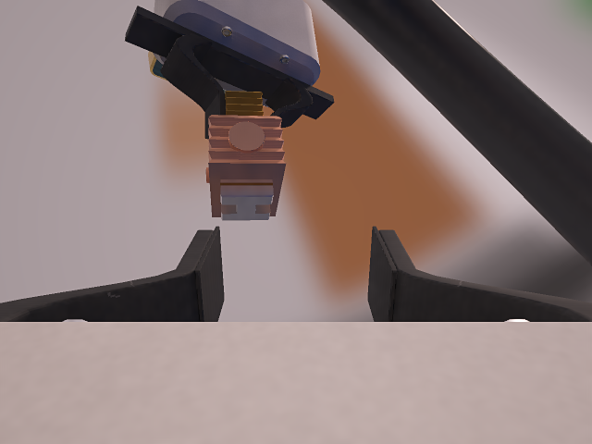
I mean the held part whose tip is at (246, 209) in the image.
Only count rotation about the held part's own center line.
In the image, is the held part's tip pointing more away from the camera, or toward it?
toward
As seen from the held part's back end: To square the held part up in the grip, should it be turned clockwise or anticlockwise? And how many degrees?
anticlockwise, 27°
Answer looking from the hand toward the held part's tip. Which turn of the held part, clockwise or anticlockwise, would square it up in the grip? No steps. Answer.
anticlockwise
